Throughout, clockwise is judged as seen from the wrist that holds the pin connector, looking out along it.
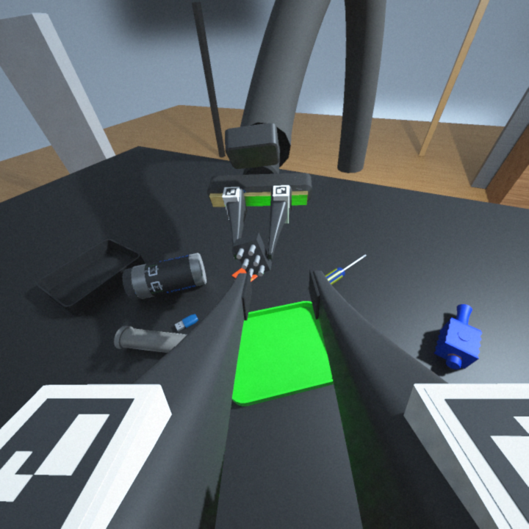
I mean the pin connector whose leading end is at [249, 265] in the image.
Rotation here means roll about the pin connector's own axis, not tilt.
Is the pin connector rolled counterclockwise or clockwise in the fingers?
Clockwise
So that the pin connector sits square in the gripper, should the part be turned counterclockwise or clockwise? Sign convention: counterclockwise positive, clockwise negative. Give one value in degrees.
18
